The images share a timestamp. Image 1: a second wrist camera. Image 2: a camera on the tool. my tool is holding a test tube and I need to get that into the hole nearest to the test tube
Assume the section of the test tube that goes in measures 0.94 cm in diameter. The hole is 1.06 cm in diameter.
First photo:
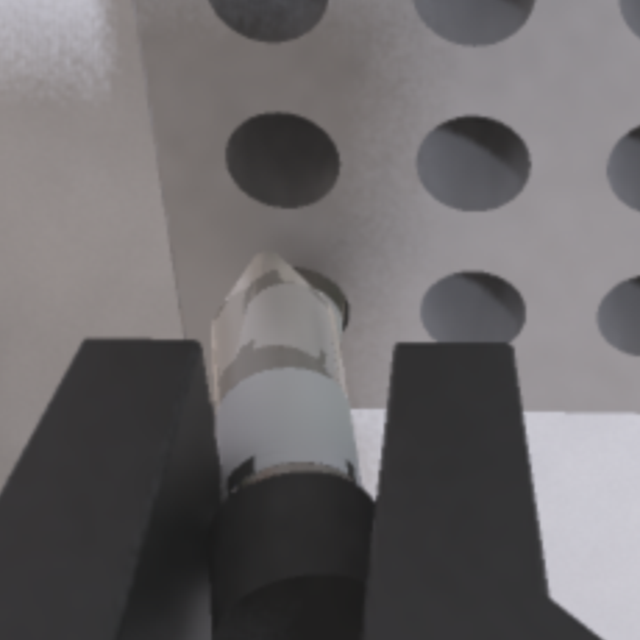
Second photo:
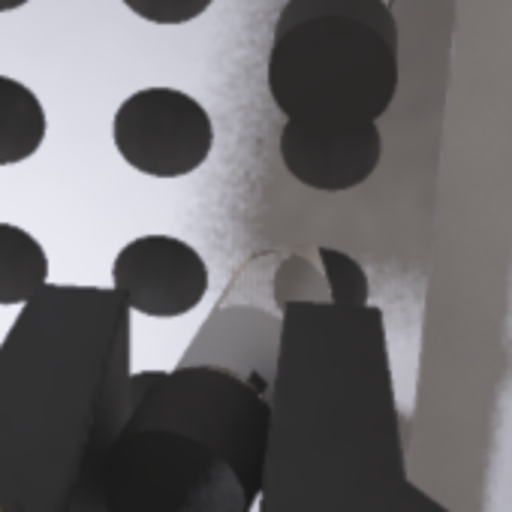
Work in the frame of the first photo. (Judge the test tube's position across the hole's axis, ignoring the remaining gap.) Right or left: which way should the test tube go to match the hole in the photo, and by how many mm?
Left, 0.7 mm

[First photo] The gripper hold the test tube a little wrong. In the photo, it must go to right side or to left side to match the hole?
Left side

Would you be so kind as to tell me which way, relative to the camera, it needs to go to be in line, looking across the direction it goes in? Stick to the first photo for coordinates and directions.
Away from the camera

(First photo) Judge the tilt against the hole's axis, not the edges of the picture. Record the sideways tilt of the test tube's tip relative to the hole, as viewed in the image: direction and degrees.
Left, 12°

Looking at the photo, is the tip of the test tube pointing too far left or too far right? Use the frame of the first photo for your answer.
It's pointing too far left.
